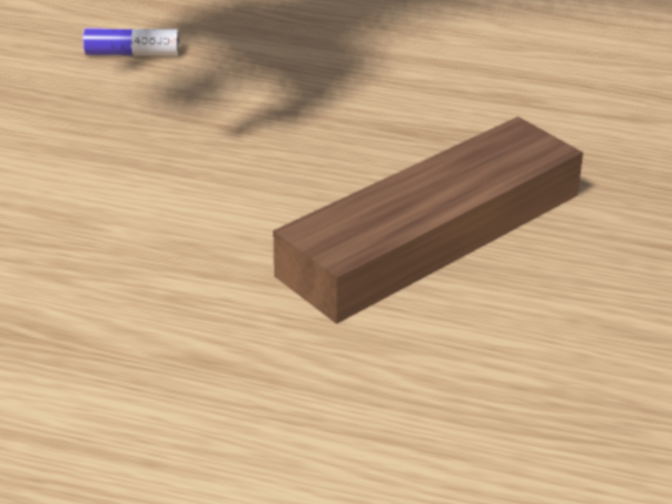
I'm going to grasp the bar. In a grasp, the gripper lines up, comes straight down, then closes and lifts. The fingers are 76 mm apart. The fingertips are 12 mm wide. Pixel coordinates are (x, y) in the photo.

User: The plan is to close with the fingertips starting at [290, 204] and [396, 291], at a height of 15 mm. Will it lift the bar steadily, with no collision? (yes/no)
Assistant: yes
